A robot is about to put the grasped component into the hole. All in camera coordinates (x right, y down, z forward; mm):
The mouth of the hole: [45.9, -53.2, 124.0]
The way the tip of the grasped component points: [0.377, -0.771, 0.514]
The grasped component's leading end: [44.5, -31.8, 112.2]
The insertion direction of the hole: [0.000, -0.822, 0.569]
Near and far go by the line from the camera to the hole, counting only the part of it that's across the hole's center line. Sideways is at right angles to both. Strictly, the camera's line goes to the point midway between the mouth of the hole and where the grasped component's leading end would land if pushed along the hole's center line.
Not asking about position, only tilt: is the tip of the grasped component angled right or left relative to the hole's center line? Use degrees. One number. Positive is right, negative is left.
19

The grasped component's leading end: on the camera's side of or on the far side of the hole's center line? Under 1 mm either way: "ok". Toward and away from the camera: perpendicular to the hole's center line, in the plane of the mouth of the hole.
far side

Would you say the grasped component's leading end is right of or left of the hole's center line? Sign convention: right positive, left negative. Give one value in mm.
-2.5
